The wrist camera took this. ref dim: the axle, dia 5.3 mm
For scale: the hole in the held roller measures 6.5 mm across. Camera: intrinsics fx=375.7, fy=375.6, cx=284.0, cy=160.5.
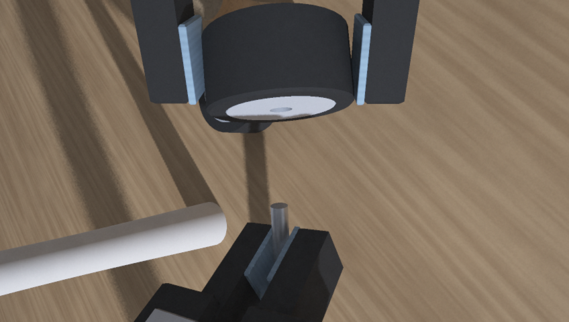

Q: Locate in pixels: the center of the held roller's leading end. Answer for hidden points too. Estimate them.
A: (280, 109)

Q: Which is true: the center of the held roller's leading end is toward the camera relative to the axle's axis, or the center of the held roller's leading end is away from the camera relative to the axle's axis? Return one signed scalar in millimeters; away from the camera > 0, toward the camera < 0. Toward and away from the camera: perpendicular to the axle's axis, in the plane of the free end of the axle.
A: 0.9

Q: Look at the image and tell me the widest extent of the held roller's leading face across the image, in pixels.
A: 148 px

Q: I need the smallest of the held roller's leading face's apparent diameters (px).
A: 30 px

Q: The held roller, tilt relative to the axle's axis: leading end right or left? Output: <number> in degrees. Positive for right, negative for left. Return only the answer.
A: 2

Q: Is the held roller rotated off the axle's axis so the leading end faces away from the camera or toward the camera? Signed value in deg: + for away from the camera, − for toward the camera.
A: -17

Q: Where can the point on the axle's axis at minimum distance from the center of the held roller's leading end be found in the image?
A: (274, 110)

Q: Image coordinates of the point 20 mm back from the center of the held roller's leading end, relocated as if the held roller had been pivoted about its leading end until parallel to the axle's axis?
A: (277, 35)

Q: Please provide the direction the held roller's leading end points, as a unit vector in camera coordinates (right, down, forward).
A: [0.08, 0.99, -0.06]

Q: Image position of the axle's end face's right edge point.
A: (287, 205)

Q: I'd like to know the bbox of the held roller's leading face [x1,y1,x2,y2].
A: [206, 90, 354, 123]

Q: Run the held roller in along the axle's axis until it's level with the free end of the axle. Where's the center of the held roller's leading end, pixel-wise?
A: (285, 204)

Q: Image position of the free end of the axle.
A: (279, 205)

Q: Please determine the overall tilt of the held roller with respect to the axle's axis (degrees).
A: 17°
